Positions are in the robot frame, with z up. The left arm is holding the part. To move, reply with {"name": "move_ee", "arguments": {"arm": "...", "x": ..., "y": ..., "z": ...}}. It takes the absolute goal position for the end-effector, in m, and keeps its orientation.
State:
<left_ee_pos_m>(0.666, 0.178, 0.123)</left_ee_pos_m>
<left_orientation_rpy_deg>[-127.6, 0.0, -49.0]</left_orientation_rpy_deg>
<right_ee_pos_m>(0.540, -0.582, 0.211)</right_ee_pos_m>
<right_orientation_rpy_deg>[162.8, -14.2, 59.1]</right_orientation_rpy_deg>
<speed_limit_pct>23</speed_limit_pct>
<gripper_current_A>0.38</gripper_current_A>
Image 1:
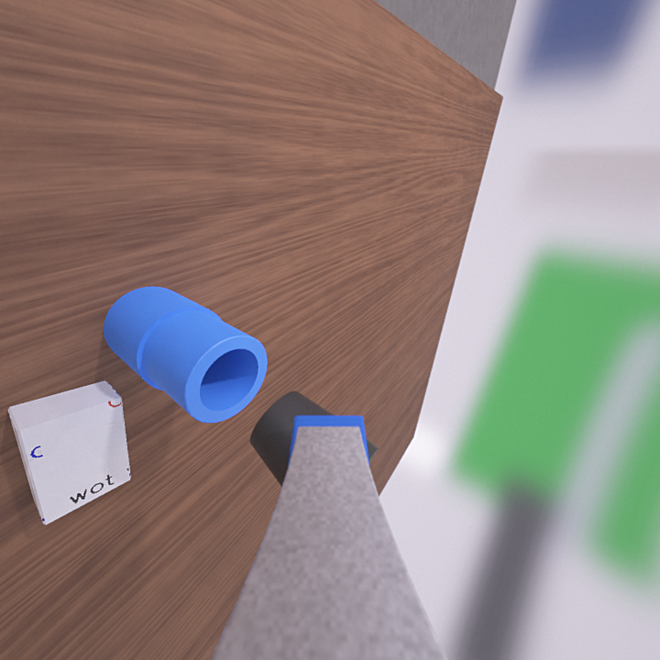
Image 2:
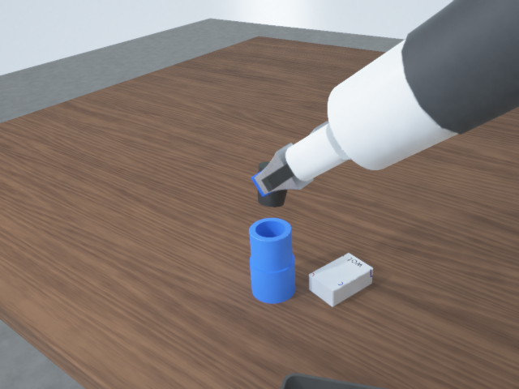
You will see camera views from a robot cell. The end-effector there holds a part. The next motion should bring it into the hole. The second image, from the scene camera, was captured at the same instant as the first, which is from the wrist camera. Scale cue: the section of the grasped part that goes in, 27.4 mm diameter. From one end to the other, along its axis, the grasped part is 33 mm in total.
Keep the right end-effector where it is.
{"name": "move_ee", "arguments": {"arm": "right", "x": 0.540, "y": -0.582, "z": 0.211}}
